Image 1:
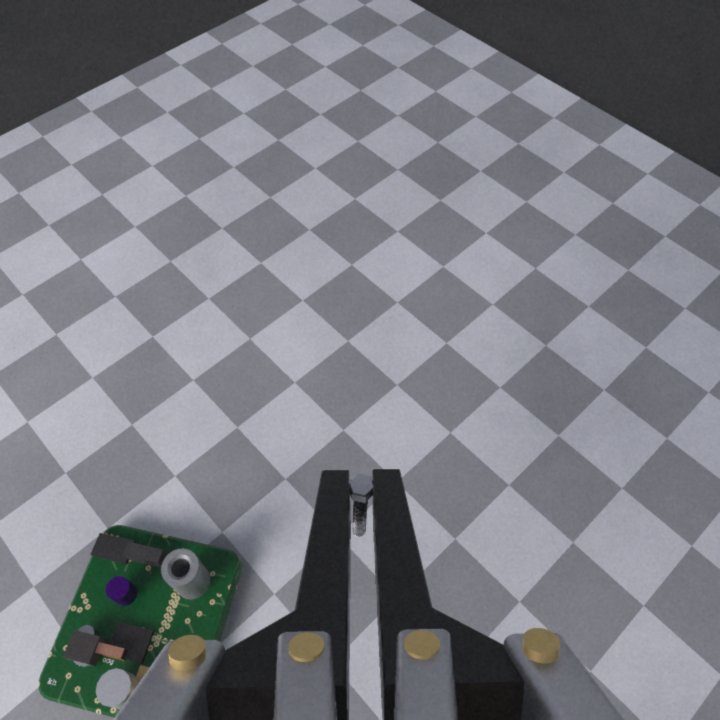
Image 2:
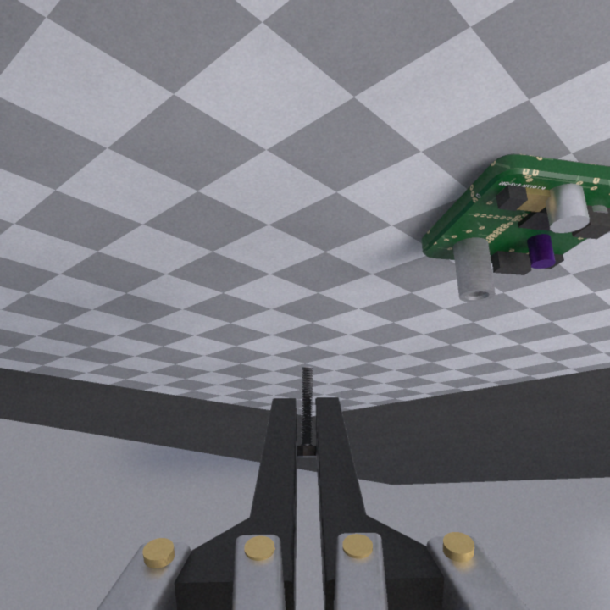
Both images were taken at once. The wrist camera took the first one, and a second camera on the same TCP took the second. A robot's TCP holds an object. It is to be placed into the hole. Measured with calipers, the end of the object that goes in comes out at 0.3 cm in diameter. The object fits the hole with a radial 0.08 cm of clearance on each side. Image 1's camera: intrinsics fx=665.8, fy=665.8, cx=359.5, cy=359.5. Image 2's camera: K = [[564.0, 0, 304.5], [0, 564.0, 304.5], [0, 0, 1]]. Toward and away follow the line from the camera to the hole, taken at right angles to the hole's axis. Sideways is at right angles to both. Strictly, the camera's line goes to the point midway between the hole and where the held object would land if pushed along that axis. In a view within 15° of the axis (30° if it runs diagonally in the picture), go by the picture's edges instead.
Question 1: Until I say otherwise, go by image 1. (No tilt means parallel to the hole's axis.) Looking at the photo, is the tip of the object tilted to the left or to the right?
To the left.
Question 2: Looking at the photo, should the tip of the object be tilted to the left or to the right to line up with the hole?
To the right.
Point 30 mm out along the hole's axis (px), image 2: (493, 416)
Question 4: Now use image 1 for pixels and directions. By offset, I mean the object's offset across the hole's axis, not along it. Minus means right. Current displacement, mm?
-39.4 mm
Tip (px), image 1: (359, 530)
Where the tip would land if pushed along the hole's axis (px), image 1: (359, 552)
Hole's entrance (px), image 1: (179, 567)
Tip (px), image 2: (307, 367)
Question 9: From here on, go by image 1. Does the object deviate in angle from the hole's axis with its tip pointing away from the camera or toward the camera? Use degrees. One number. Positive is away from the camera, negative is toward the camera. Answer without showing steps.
-5
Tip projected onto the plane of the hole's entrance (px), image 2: (306, 302)
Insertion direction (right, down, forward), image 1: [0.01, 0.53, 0.85]
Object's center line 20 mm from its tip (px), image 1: (361, 487)
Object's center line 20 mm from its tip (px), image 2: (306, 451)
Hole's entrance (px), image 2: (477, 295)
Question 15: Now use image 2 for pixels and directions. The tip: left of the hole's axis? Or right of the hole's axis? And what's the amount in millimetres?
Left, 42.7 mm
